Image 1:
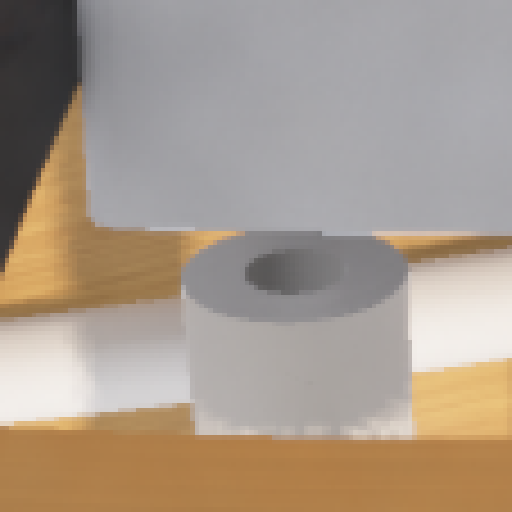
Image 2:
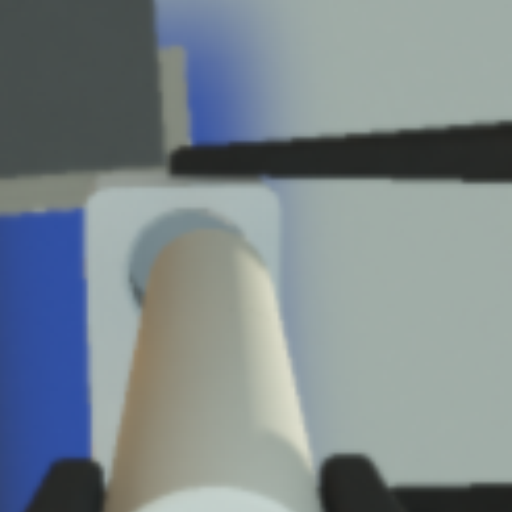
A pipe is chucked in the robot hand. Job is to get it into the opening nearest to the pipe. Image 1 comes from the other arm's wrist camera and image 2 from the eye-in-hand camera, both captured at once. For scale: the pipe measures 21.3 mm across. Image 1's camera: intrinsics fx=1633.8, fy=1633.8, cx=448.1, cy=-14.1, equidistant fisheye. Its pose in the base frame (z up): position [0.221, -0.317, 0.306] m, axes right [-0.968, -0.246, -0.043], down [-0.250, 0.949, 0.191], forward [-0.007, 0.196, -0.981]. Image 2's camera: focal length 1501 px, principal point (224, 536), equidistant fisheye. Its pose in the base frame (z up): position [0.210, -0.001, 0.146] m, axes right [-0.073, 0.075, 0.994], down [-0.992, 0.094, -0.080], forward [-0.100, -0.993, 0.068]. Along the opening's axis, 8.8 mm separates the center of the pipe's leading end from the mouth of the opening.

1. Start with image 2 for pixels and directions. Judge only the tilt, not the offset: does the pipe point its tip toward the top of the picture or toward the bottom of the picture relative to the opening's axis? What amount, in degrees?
Up, 1°
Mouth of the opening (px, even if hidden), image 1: (281, 172)
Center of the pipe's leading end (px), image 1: (294, 270)
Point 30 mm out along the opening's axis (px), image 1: (291, 457)
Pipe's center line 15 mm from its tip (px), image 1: (303, 409)
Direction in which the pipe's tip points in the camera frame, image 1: [-0.02, -0.96, -0.27]
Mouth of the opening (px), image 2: (190, 274)
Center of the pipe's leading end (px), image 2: (209, 289)
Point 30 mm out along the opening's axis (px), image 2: (201, 306)
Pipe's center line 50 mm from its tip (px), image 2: (210, 359)
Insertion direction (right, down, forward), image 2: [-0.08, -0.34, 0.94]
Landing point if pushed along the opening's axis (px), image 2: (205, 280)
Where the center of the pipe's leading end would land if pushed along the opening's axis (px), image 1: (292, 181)
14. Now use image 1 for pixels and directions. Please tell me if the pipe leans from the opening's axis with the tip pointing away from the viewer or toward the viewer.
Toward
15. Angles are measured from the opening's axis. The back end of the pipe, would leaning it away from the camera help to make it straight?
No
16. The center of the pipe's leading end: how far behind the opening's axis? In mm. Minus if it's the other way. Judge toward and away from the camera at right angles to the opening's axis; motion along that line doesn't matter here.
-2.8
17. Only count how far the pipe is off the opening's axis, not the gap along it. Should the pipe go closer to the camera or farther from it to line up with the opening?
Farther
